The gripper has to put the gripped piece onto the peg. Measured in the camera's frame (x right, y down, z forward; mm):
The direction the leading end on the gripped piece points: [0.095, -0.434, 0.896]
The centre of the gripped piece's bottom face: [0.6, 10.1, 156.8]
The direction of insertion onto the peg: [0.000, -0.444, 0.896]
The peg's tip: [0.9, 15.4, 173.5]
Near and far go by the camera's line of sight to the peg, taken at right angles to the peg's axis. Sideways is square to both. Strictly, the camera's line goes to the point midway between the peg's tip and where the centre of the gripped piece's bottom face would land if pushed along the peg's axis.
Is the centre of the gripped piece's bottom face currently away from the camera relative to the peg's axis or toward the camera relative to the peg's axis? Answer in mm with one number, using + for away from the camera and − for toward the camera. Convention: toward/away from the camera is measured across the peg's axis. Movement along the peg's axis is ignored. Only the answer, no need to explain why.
-12.2
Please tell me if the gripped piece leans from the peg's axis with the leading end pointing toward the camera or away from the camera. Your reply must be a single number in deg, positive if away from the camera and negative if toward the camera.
0.6
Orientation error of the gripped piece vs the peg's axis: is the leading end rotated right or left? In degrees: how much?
Right, 5.5°
